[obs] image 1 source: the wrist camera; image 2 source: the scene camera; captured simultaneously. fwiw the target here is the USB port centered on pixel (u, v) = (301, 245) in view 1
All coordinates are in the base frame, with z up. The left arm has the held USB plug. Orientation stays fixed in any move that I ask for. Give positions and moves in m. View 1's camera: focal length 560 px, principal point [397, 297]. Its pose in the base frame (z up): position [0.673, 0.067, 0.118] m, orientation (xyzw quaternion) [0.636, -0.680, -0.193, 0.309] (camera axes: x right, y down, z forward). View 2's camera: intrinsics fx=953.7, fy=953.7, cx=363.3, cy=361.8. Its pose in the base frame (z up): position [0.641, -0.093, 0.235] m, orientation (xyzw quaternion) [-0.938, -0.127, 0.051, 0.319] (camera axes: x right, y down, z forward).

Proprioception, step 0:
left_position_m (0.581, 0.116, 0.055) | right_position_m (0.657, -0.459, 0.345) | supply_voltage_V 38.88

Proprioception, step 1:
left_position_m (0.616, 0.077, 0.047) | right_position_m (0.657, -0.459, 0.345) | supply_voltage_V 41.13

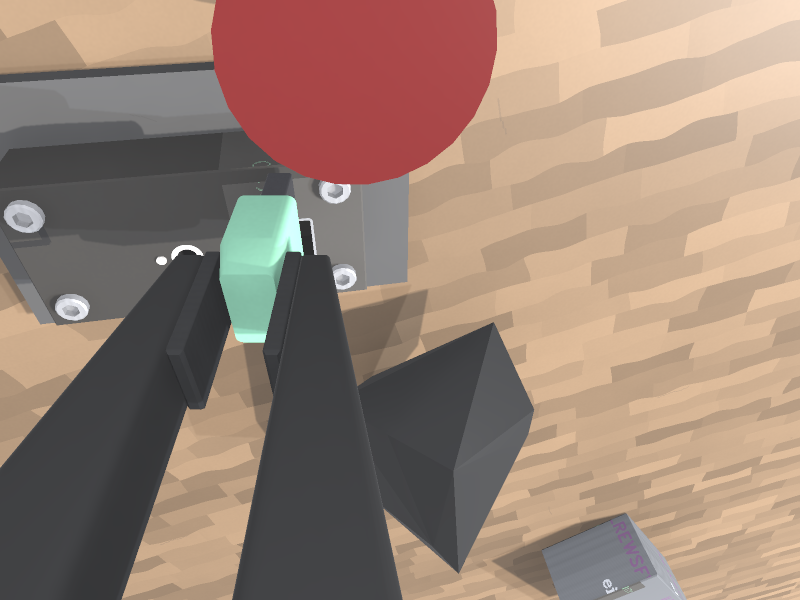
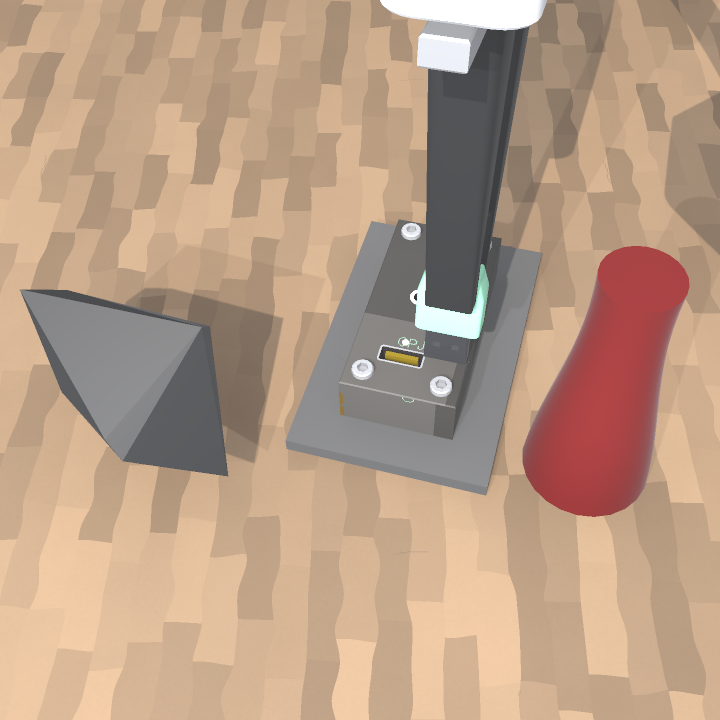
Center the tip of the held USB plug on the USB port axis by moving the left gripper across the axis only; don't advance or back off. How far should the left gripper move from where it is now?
(-0.012, -0.002, 0.000)

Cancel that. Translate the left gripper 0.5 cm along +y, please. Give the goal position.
(0.616, 0.082, 0.047)

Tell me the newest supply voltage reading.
41.13 V

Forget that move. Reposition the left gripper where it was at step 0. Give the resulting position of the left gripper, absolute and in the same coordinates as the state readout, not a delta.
(0.581, 0.116, 0.055)
